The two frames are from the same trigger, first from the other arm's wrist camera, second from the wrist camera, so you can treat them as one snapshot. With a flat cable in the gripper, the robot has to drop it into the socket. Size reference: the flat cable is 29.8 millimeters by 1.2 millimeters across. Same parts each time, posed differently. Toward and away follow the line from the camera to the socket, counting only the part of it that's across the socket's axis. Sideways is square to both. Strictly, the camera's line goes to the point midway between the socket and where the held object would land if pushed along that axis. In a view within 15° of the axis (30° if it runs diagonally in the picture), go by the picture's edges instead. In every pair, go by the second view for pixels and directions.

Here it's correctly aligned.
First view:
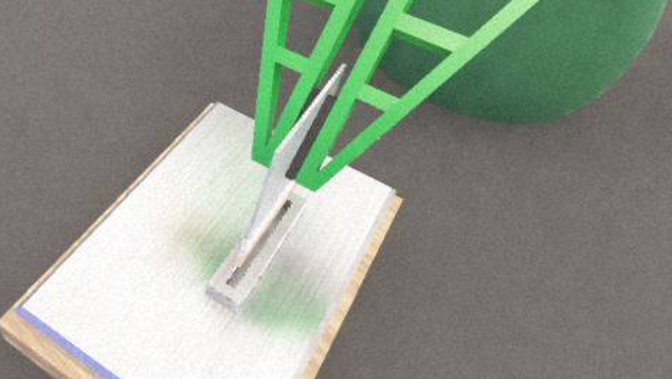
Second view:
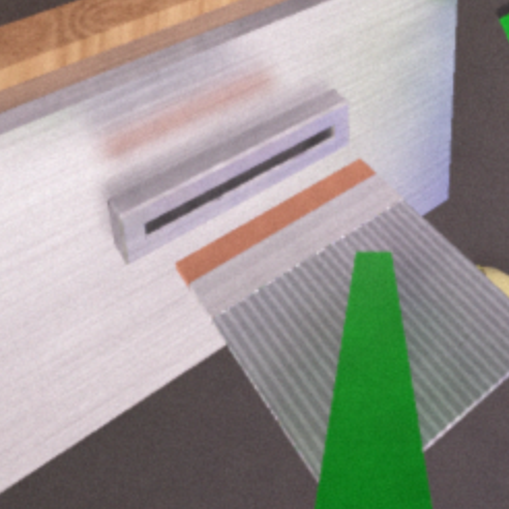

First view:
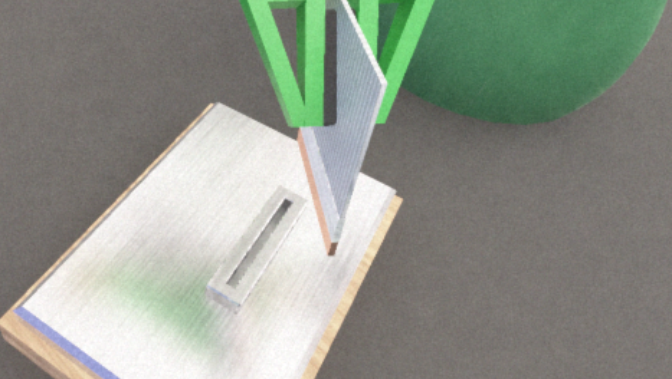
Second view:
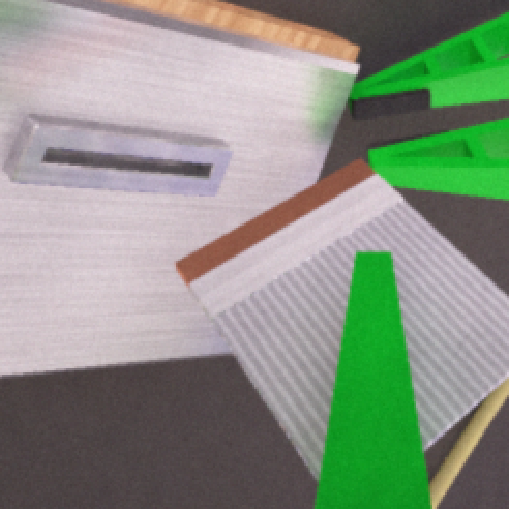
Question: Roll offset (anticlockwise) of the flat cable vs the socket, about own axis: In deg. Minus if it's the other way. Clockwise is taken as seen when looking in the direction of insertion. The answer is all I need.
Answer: 35

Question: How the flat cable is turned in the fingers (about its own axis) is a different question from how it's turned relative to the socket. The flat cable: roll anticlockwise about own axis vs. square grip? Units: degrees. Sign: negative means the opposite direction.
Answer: 0

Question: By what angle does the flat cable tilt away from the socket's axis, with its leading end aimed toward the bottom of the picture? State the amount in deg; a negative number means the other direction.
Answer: -7

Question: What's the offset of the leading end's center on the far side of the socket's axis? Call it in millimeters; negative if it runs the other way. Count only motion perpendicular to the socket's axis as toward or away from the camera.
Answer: 1

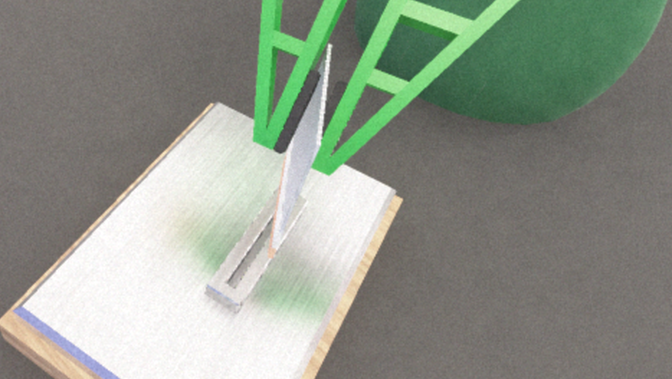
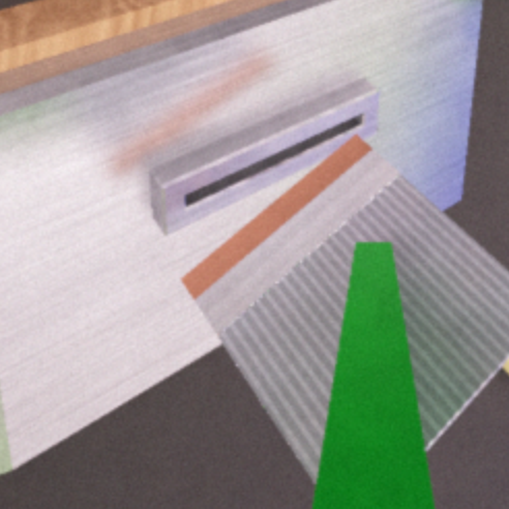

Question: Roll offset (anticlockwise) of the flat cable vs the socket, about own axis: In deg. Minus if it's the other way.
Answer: 19

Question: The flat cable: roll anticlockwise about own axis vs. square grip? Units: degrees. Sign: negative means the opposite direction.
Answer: 16

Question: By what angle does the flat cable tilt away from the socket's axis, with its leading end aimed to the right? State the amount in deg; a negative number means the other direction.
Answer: 0

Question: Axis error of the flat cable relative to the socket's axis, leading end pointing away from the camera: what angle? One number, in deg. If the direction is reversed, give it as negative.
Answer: 0

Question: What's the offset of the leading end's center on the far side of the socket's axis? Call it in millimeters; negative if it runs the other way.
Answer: -3

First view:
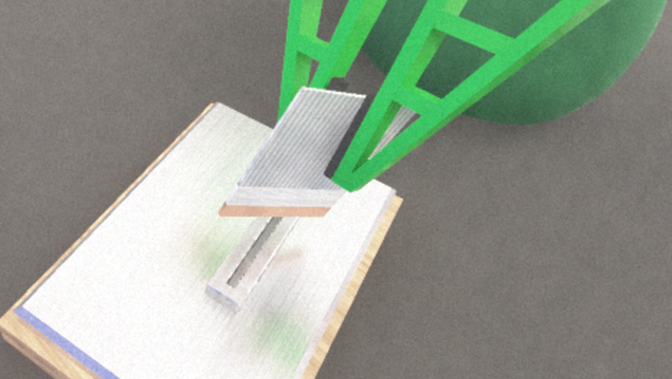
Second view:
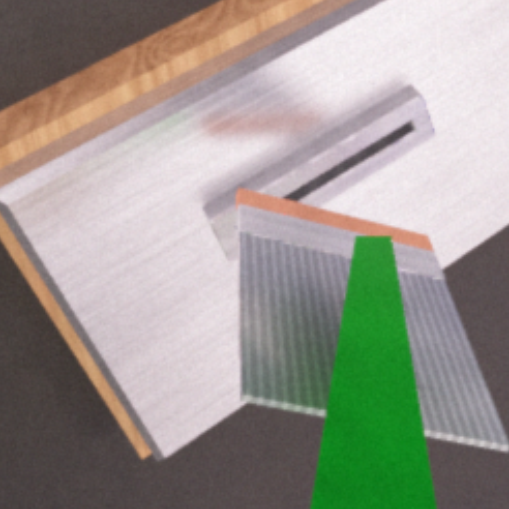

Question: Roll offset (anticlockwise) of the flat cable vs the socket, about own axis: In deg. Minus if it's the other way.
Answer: -41

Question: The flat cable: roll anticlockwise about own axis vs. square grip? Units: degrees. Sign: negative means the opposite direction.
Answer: -23

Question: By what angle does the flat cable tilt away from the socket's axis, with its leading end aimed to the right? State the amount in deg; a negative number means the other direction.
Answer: 11

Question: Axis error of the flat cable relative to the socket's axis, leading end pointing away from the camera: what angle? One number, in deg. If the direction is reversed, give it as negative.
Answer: 12
